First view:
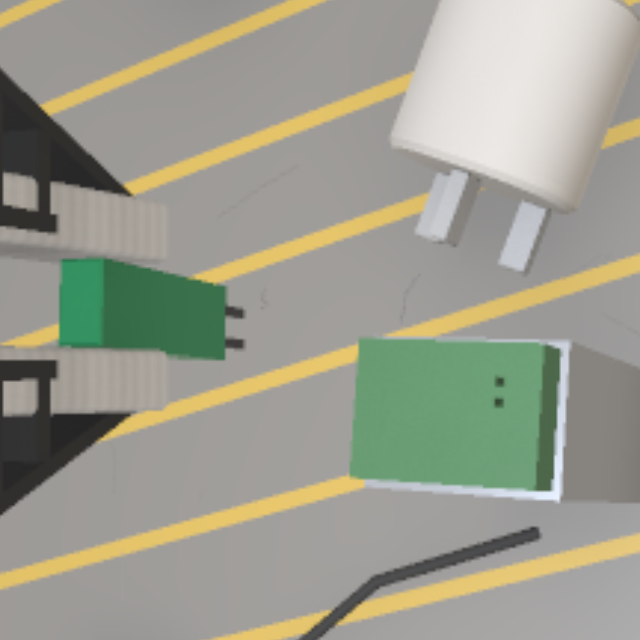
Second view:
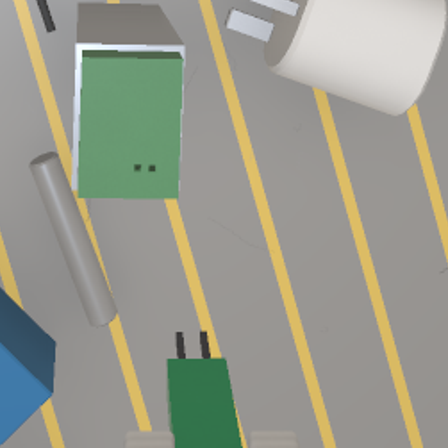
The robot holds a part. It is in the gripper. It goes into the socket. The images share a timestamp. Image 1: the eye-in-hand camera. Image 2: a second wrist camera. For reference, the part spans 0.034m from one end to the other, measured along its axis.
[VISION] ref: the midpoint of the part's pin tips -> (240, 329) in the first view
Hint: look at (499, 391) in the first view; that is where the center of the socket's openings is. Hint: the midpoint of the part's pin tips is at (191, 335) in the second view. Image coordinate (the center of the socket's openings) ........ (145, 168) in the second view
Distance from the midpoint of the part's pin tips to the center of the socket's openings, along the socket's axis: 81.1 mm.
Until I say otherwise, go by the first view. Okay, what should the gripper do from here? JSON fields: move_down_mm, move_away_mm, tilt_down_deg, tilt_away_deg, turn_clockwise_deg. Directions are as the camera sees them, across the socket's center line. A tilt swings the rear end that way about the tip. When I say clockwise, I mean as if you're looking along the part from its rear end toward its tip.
{"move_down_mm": 0.2, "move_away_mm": -2.8, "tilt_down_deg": -2, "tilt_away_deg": 6, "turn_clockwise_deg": 2}
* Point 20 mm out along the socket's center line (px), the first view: (455, 381)
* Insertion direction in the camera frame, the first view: [0.37, 0.09, 0.92]
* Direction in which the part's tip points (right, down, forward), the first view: [0.29, 0.04, 0.96]
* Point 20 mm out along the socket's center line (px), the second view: (151, 198)
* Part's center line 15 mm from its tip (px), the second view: (200, 407)
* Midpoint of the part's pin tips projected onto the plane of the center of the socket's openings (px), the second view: (148, 157)
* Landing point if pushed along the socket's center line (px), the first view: (484, 387)

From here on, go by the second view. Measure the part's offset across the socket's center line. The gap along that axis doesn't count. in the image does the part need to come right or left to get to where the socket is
left

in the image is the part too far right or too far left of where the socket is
too far right
